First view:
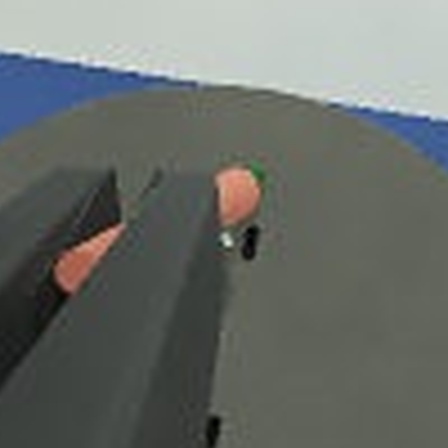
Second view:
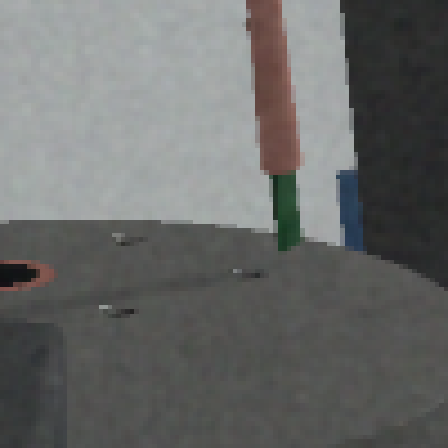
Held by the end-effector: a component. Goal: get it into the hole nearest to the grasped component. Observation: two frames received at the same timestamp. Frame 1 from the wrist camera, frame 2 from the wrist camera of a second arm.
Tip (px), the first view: (256, 183)
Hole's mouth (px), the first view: (250, 243)
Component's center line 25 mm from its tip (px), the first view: (221, 200)
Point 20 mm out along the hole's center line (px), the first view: (226, 238)
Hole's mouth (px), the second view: (253, 276)
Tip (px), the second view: (290, 246)
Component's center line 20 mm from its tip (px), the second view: (279, 145)
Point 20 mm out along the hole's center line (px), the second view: (255, 167)
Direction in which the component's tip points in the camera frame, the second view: [0.07, 0.94, 0.33]
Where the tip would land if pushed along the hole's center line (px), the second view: (289, 264)
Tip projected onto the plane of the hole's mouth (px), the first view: (260, 185)
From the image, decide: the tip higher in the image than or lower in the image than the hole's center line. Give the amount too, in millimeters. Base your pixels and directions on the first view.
Higher, 10.0 mm
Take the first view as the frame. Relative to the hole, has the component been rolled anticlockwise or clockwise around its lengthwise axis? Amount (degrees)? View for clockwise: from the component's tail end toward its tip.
Hard to tell from this view: somewhere between 22° clockwise and 8° anticlockwise. A closer look or another angle would help.
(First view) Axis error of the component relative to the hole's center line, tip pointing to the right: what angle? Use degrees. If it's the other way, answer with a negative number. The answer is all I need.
+1
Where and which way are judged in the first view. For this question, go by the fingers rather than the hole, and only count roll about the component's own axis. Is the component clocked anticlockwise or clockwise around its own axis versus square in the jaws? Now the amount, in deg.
Unclear from this view: somewhere between 12° clockwise and 19° anticlockwise. A closer look or another angle would help.
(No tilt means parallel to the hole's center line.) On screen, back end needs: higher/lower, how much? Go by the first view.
Higher, 11°
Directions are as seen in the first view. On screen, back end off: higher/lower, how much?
Lower, 11°
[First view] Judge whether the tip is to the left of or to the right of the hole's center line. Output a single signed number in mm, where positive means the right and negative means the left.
+1.2
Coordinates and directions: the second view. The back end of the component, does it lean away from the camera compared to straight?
No
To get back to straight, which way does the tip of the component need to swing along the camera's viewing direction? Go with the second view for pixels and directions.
Toward the camera
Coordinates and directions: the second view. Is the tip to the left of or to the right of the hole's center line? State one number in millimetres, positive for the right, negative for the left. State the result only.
+6.6
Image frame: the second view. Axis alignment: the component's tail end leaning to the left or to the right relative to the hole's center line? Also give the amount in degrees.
Left, 7°
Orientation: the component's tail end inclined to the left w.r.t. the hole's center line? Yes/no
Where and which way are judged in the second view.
Yes
